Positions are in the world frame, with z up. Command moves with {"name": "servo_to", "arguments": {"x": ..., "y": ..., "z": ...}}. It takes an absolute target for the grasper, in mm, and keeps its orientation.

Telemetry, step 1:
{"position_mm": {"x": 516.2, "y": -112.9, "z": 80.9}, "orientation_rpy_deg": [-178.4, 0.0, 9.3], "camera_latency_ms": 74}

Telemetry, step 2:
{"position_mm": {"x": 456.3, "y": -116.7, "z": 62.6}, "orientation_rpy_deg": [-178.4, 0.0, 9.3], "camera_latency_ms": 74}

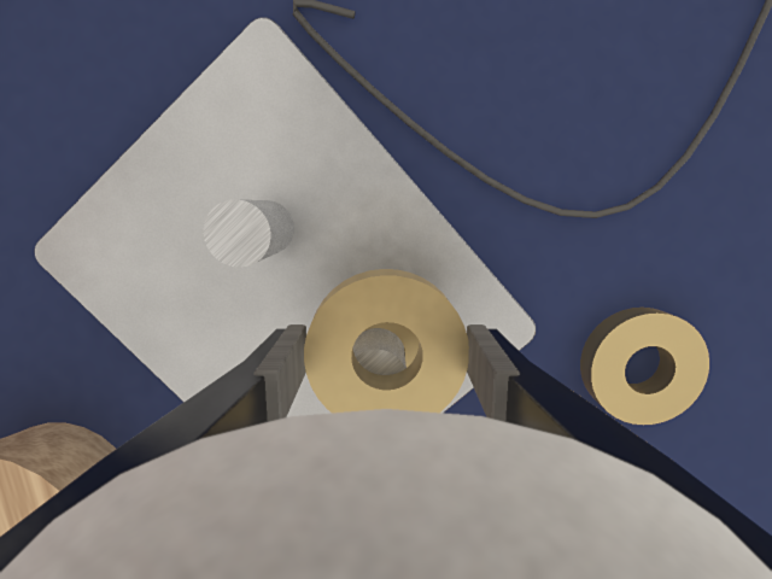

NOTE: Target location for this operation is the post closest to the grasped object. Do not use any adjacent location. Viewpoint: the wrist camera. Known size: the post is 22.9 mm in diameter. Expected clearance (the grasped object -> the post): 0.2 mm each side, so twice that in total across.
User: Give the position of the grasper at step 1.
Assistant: {"x": 516.2, "y": -112.9, "z": 80.9}
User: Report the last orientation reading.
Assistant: [-178.4, 0.0, 9.3]
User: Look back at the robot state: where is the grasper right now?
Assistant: {"x": 456.3, "y": -116.7, "z": 62.6}
